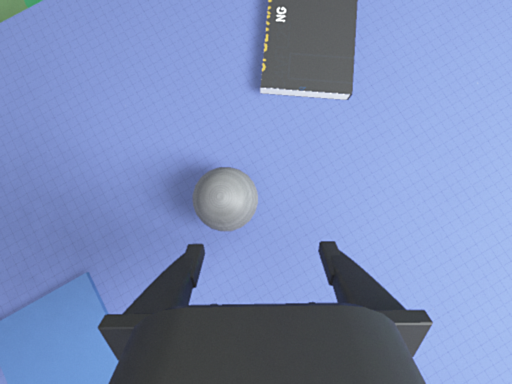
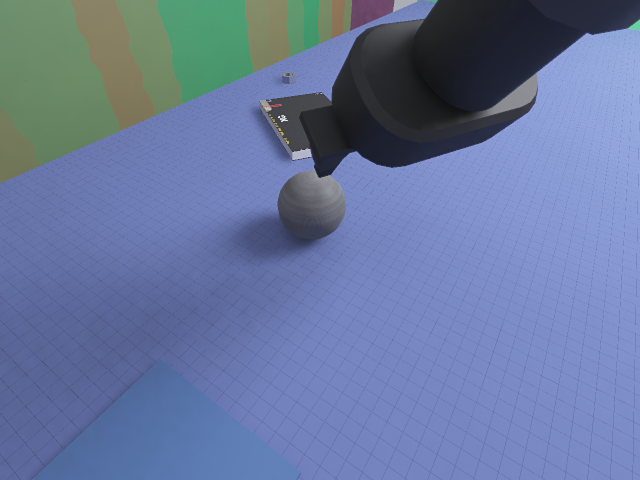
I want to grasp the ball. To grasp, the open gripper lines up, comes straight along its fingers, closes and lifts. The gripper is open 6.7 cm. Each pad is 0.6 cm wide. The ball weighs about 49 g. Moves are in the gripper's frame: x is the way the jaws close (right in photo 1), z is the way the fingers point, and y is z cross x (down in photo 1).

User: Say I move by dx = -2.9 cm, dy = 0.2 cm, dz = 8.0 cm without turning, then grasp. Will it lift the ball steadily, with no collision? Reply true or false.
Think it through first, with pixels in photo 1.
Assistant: Open fingertips: [189, 188] and [264, 186]
Their height above the table: 1.4 cm
Way in: clear.
The fingers overlap it by 4.4 cm from their tips.
Width at the pads: 5.3 cm
Once gripped, the pads press on it head-on.
Weight: about 49 g
Center of mass: [225, 198]
The pads can hold that.
Answer: true

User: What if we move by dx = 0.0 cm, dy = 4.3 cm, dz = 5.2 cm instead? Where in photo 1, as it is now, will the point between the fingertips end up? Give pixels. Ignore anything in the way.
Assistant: [261, 242]

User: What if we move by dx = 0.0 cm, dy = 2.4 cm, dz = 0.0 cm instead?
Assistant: [262, 276]
